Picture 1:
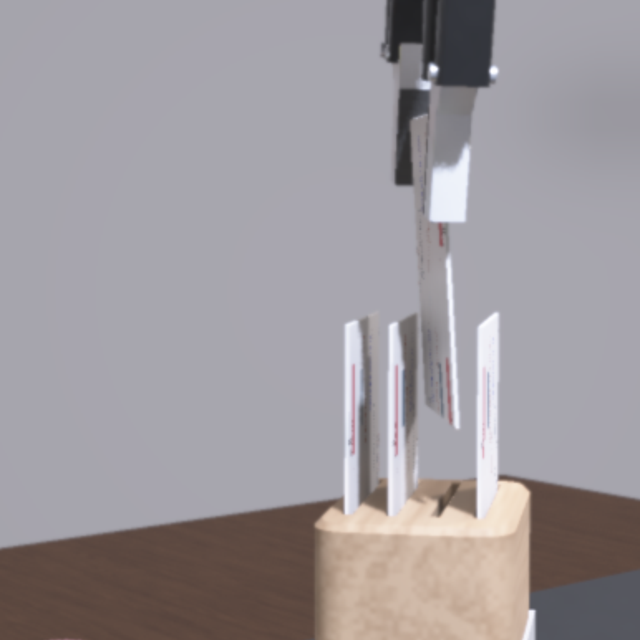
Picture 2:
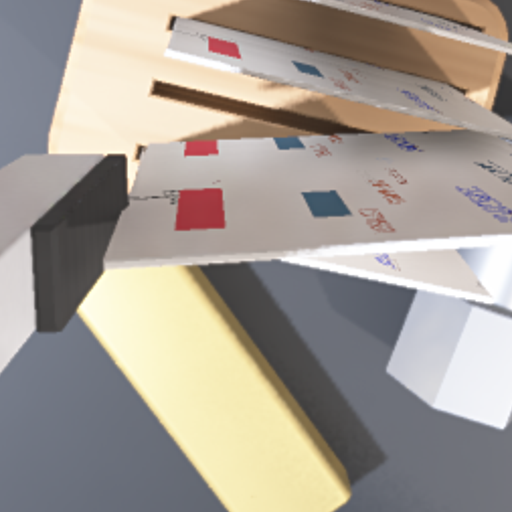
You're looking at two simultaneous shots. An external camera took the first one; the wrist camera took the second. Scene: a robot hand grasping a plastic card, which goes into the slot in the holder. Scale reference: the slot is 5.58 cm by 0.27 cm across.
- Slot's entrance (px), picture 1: (445, 498)
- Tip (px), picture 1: (441, 416)
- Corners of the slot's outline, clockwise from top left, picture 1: (451, 482), (460, 482), (439, 517), (429, 516)
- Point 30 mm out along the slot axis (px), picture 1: (446, 394)
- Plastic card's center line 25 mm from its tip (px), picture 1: (436, 329)
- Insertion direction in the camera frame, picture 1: [0.00, 1.00, 0.06]
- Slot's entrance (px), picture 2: (305, 123)
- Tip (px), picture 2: (318, 138)
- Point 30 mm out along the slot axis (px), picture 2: (321, 153)
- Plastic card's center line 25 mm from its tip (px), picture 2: (335, 158)
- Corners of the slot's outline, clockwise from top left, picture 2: (155, 80), (450, 150), (446, 164), (151, 94)
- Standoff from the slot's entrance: 23.8 mm
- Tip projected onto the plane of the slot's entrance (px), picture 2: (306, 116)
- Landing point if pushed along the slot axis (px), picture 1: (440, 498)
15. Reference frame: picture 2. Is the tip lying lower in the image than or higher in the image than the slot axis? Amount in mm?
1.4 mm higher
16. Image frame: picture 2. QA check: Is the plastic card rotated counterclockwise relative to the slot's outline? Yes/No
Yes
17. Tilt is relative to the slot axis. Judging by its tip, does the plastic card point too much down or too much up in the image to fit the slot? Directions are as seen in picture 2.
down
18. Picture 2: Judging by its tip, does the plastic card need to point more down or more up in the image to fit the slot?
up
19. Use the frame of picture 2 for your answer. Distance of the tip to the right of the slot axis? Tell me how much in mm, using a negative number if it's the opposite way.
+0.2
